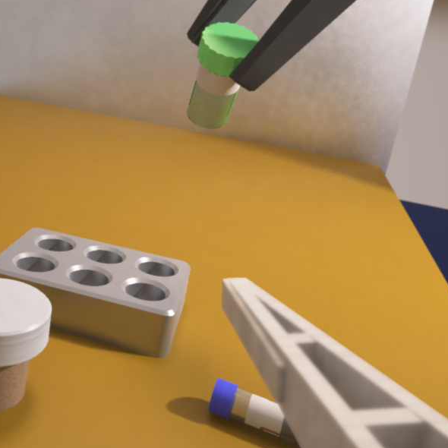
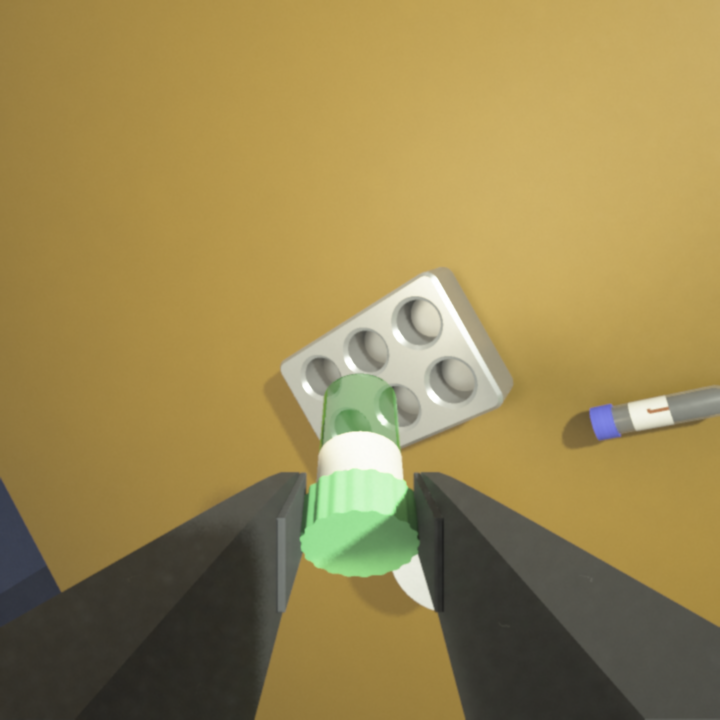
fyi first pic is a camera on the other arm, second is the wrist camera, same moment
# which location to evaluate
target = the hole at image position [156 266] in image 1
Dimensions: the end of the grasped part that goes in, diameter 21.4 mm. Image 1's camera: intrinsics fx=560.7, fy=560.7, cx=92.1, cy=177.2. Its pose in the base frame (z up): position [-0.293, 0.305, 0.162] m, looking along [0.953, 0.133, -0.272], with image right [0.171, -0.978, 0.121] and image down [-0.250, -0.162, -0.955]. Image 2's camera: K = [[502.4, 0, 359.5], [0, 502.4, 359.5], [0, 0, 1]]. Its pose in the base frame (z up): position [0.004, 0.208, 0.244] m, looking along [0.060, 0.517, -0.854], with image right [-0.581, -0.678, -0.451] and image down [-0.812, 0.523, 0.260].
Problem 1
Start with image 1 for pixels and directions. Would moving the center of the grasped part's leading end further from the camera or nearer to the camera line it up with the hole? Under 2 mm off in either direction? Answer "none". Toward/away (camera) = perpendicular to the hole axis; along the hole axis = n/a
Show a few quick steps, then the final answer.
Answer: Image 1: tip at (206, 115), hole at (156, 266)
Image 2: tip at (359, 399), hole at (416, 323)
Let g be the gap along the axis, d the offset away from image 1's camera, and s the offset to the right in image 1
s ≈ 12.7 mm
In image 1 it looks 81.2 mm out along the axis: 0.92 g + 0.4 d - 0.01 s = 81.2
In image 2 it looks 11.3 mm across the axis (down is positive): -0.99 d - 0.11 s = 11.3
Solving: g = 94.0 mm, d = -12.8 mm
Final answer: further
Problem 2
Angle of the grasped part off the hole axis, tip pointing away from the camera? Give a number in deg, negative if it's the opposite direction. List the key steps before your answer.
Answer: If it were straight, the grasped part would be seen about 82° from end-on
It's seen about 49° from end-on
Its rear end leans 82 - 49 = 33° nearer to the camera, so its tip points further from the camera
Final answer: 33
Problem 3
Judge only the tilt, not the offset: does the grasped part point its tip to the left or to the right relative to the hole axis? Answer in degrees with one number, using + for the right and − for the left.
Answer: -5
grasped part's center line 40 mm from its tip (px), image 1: (226, 53)
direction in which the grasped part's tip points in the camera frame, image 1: [-0.08, 0.64, 0.76]
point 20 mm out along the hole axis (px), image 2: (400, 332)
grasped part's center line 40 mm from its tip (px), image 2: (359, 516)
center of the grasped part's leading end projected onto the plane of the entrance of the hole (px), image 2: (453, 331)
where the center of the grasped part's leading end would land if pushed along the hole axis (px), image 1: (177, 279)
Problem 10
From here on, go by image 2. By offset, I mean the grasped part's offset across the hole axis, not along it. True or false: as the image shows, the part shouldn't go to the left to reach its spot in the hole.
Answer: False
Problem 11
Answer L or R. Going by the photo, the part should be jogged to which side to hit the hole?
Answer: L
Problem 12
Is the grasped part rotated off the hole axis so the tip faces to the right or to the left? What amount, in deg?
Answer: left, 25 degrees
